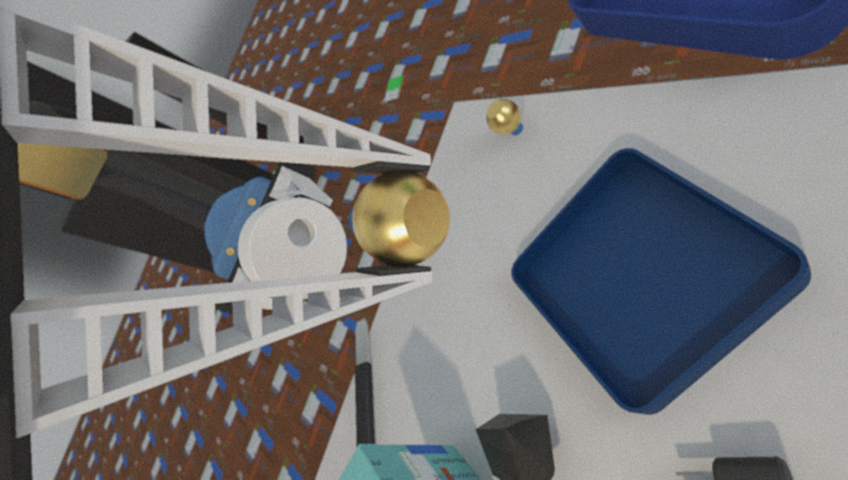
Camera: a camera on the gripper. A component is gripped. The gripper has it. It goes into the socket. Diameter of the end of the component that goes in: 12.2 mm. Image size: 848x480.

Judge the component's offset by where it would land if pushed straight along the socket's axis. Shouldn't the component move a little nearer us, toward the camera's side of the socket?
No
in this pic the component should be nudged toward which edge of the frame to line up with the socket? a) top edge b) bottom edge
b
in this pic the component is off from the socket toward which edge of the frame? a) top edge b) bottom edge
a
